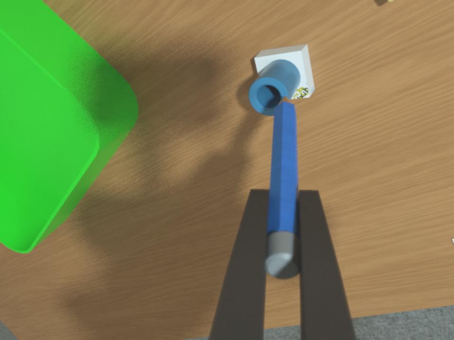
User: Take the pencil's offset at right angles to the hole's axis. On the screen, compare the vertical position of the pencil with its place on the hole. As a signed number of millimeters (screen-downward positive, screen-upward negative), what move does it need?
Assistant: +4.4 mm
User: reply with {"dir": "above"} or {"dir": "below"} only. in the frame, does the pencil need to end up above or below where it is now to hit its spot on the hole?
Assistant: {"dir": "below"}
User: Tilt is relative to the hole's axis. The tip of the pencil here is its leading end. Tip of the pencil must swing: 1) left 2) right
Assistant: 2
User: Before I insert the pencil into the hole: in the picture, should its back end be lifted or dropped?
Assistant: Lifted
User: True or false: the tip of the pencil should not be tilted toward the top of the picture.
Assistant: True
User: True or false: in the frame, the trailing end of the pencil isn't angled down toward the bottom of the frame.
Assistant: False
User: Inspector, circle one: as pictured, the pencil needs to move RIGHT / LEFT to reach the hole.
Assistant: Left
